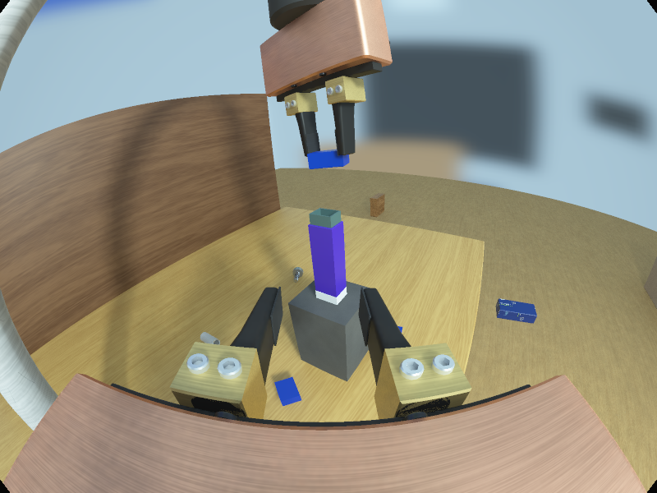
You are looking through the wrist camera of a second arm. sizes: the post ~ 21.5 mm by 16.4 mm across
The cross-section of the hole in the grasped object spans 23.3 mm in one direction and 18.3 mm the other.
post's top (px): [324, 212]
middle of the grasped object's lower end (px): [330, 165]
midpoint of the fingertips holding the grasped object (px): [328, 155]
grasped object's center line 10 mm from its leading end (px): [328, 153]
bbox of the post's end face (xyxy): [308, 207, 340, 217]
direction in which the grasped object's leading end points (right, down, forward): [0.12, 0.90, 0.42]
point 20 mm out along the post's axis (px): [322, 189]
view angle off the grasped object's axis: 83 deg
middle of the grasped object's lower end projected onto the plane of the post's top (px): [333, 213]
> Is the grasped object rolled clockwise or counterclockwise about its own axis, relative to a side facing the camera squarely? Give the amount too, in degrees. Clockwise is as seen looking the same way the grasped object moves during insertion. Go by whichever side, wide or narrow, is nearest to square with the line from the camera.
clockwise, 16 deg
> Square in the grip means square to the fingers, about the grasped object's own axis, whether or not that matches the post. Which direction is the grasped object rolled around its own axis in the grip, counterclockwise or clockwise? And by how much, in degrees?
counterclockwise, 32 deg
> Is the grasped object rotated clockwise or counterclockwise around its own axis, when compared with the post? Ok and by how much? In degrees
counterclockwise, 17 deg
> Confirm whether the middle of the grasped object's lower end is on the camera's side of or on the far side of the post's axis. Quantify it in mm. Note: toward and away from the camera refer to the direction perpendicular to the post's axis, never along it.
Unclear from this view: probably between 7.0 mm to the camera's side and 4.0 mm to the far side. I'd look again from closer, or from another side.
